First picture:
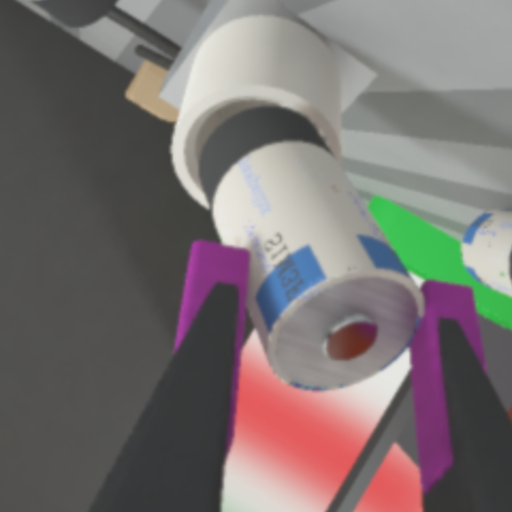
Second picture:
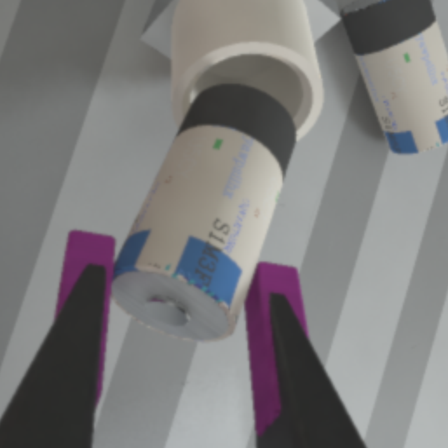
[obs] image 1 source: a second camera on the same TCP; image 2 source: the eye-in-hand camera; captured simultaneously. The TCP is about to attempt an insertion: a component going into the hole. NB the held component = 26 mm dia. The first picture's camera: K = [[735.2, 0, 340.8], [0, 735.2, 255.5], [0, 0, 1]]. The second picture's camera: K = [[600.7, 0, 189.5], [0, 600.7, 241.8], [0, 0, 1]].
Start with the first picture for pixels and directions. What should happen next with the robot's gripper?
Tilt the component's tail end 19 degrees to the left and 5 degrees further from the camera, pivoting on its tip. Shift the component 1 mm to the left and 3 mm further from the camera. Then push it straight in.
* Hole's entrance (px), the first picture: (257, 160)
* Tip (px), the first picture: (261, 162)
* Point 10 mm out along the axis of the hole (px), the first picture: (254, 189)
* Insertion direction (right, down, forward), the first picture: [-0.01, -0.69, 0.73]
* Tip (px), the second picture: (241, 127)
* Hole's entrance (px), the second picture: (247, 106)
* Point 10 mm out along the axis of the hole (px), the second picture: (250, 136)
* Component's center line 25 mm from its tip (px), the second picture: (209, 208)
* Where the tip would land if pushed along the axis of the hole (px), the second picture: (240, 114)
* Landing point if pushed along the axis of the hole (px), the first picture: (263, 150)
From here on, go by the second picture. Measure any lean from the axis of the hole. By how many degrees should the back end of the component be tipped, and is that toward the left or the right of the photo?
20°, toward the right.
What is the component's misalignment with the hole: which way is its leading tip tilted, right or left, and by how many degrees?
Right, 20 degrees
